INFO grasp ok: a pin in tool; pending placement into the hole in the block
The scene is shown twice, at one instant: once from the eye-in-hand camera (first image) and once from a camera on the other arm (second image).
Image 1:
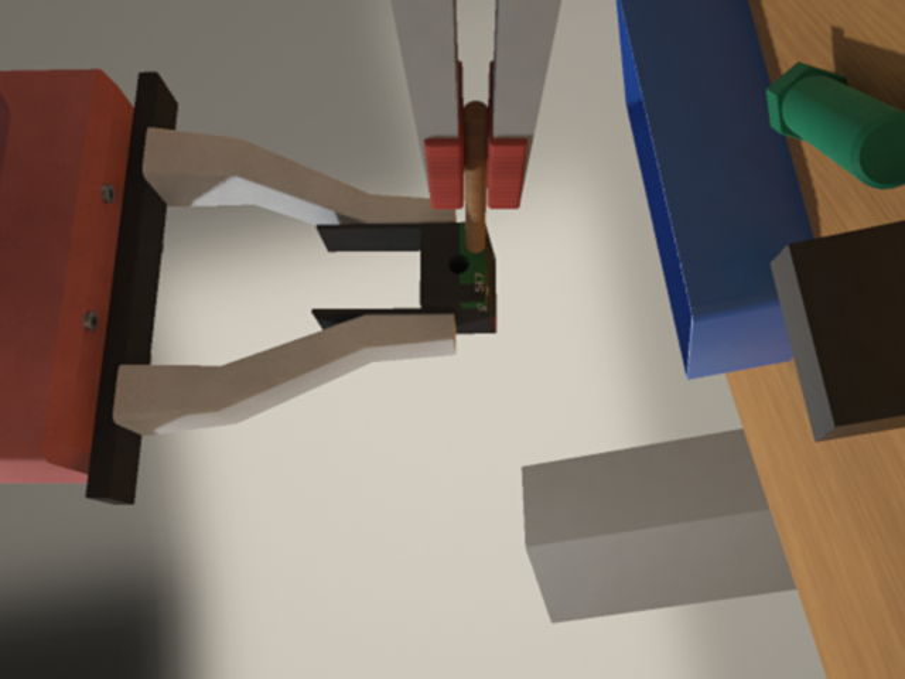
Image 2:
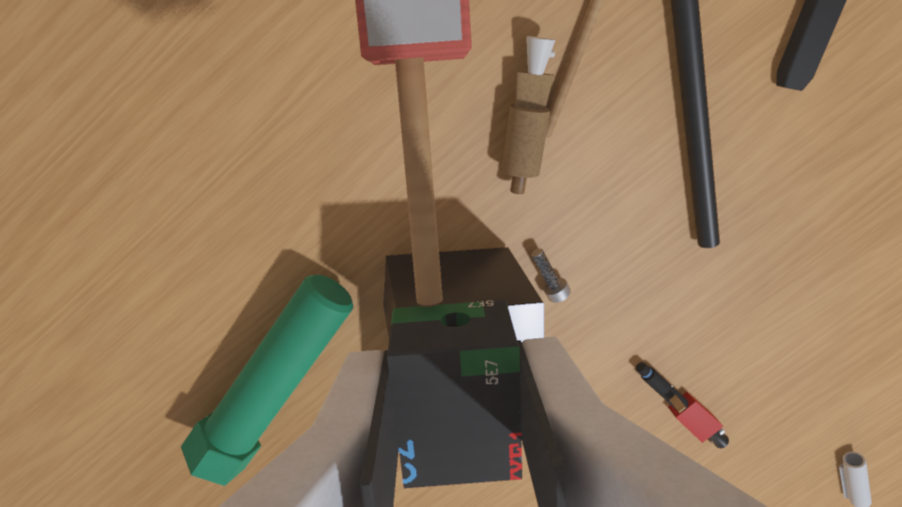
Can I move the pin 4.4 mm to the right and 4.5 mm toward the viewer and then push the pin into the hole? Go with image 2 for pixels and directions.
Not yet. Tilt the pin's rear end 7° toward the viewer, pivoting on its tip. Then make that move, and slide it straight in.

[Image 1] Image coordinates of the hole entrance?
[458, 264]

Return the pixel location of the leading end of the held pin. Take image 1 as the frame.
[475, 244]

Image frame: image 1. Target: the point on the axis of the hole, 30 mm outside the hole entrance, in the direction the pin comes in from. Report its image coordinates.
[439, 215]

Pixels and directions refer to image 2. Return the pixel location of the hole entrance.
[455, 319]

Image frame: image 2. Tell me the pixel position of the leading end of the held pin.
[429, 303]

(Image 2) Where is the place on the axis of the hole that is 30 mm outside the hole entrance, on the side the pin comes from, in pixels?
[443, 154]

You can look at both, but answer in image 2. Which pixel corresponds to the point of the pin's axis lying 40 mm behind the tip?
[410, 79]

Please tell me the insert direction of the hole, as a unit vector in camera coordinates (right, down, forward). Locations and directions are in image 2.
[0.07, 0.92, 0.38]

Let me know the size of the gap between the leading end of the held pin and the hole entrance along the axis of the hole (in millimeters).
1.3 mm

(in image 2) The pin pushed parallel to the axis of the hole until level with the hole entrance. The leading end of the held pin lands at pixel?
[430, 309]

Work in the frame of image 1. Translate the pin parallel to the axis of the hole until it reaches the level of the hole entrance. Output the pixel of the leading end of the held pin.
[476, 246]

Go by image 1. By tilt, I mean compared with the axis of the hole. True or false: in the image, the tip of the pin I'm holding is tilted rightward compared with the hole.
False
